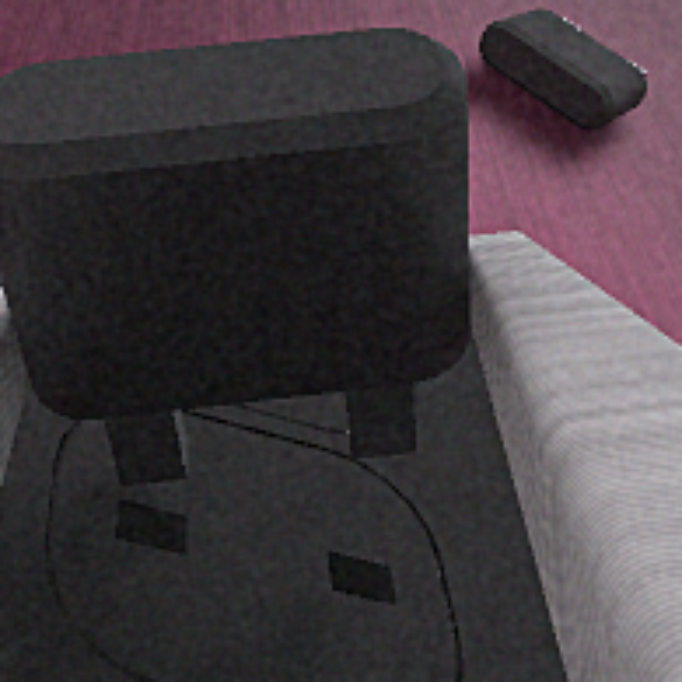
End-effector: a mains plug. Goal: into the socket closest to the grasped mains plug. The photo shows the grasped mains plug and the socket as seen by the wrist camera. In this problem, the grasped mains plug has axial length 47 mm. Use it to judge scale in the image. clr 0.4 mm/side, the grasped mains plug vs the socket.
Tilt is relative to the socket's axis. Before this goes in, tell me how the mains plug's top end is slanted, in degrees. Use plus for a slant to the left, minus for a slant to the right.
+21°
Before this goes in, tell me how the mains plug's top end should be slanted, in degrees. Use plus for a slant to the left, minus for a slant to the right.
-21°
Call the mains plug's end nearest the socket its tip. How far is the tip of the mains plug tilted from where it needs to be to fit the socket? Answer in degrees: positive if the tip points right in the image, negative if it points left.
+21°
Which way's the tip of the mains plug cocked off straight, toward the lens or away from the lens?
Away
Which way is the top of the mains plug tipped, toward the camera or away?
toward
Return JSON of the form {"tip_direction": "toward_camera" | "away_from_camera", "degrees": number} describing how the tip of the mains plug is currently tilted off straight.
{"tip_direction": "away_from_camera", "degrees": 24}
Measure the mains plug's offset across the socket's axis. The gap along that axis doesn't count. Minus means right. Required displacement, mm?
-4 mm
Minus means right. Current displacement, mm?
4 mm
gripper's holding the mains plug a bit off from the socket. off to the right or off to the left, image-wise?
to the left
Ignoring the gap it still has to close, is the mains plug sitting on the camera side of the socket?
No
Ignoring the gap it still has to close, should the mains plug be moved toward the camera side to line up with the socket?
Yes
